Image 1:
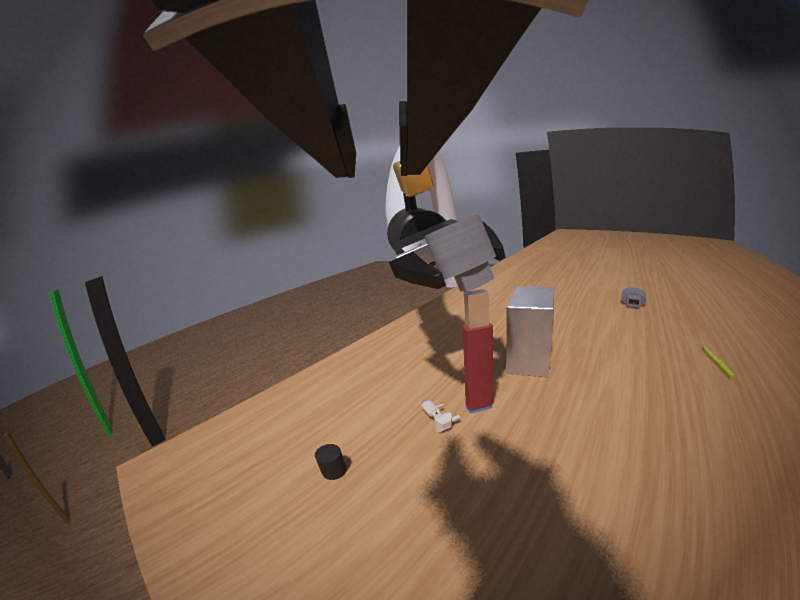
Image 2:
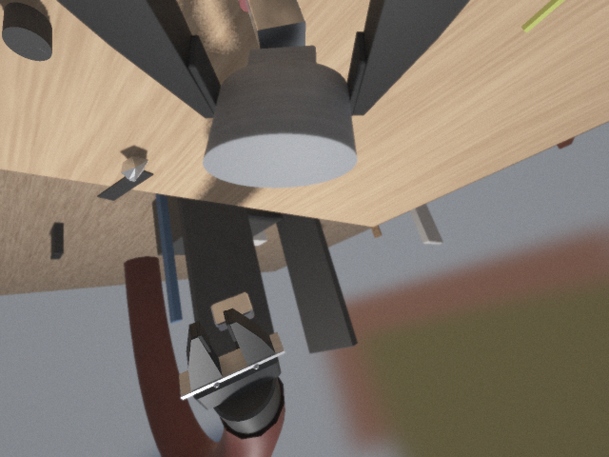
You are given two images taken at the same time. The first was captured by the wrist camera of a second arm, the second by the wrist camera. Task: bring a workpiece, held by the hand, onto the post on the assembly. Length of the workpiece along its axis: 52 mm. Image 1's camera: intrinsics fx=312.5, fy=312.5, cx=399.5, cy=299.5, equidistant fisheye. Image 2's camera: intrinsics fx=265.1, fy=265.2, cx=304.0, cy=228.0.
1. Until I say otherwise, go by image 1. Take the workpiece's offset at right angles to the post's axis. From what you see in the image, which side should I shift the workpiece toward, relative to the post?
The left
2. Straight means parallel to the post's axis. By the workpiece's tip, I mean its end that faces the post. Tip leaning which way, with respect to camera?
Toward the camera.
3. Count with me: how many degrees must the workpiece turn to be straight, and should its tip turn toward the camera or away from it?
5 degrees, away from the camera.
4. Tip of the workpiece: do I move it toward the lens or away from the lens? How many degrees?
Away from the lens, 5°
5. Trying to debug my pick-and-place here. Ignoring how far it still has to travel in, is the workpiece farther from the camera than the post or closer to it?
Closer
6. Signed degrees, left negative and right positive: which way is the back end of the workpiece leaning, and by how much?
-18°
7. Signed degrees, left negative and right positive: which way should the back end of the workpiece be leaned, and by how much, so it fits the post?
+18°
